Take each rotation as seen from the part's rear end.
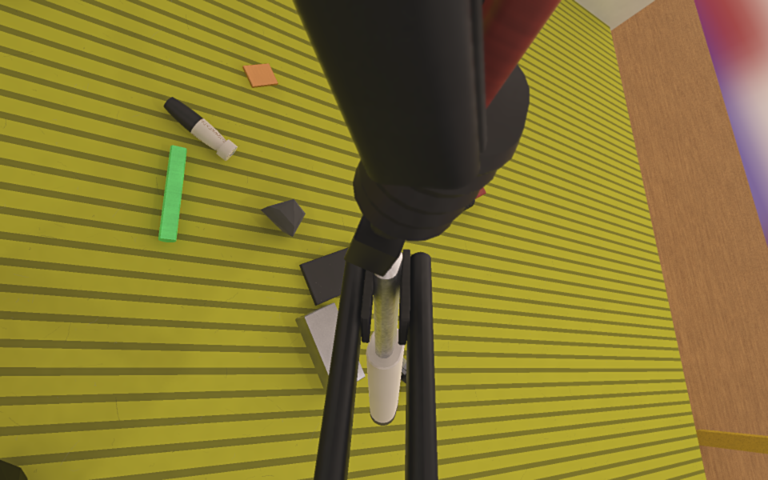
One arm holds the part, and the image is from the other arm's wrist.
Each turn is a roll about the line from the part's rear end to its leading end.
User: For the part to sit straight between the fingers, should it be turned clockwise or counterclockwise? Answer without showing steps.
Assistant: counterclockwise
